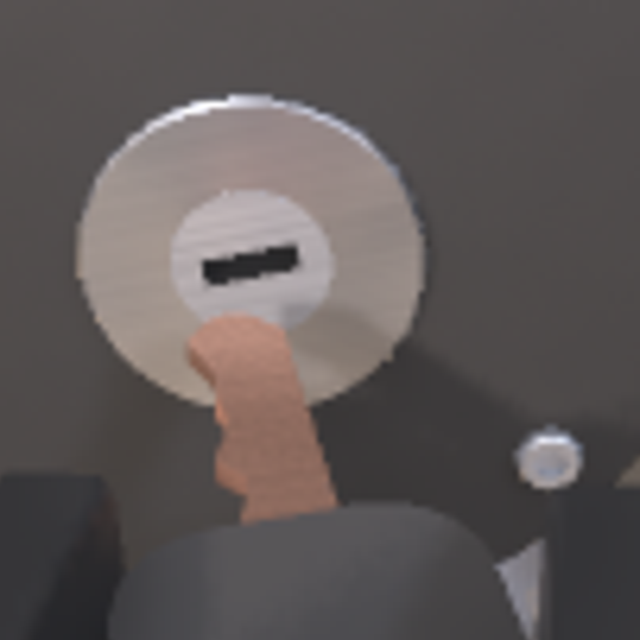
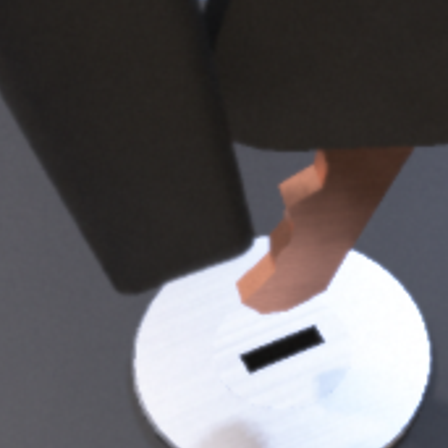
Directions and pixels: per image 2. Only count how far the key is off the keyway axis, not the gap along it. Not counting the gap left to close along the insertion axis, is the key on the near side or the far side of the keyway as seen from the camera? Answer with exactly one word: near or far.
near

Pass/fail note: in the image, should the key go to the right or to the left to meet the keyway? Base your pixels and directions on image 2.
To the right

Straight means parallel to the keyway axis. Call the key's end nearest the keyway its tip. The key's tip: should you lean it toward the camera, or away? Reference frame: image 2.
toward

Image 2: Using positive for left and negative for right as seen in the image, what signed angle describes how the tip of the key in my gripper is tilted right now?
13°

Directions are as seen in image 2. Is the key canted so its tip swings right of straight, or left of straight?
Left

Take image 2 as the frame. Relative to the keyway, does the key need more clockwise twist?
No.

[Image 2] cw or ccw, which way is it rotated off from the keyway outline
cw

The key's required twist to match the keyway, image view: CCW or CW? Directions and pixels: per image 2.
CCW
